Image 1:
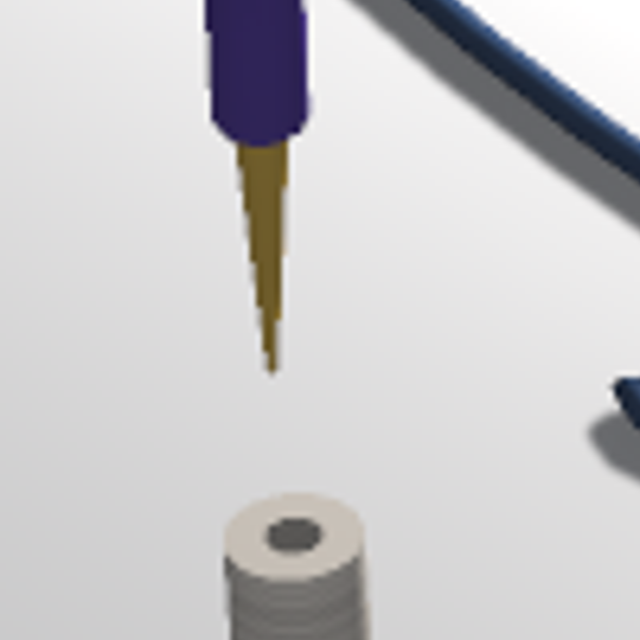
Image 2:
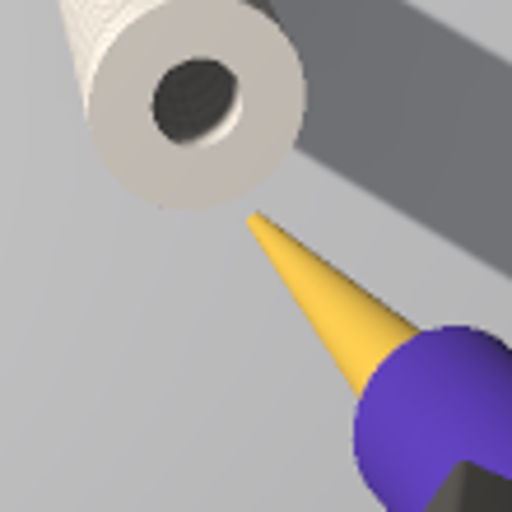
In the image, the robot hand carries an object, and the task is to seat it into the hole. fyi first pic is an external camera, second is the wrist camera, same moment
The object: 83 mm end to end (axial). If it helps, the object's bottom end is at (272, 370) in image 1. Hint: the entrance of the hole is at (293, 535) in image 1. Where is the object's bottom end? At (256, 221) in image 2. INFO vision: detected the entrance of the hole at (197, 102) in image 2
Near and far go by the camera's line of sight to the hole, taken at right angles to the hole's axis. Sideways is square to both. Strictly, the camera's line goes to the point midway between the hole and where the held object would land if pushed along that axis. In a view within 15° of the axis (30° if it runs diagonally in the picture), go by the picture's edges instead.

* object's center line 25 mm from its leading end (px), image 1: (265, 219)
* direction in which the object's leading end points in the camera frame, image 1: [-0.06, 0.72, 0.69]
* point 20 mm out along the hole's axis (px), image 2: (226, 179)
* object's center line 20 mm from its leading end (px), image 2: (336, 307)
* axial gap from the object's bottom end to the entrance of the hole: 26.9 mm
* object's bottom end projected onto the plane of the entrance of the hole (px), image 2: (213, 113)
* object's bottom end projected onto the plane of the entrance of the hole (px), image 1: (285, 542)

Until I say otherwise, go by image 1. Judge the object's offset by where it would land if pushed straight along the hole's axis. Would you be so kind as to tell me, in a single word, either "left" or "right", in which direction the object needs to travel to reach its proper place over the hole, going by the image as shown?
right

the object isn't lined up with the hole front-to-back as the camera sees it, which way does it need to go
back, away from the camera

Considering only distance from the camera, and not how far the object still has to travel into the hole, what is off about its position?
It is too close to the camera

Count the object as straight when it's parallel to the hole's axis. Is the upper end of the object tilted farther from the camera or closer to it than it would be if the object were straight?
closer

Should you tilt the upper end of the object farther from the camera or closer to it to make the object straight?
farther

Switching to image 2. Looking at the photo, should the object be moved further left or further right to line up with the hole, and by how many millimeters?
Further left, 0.9 mm

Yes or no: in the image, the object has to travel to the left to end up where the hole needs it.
Yes
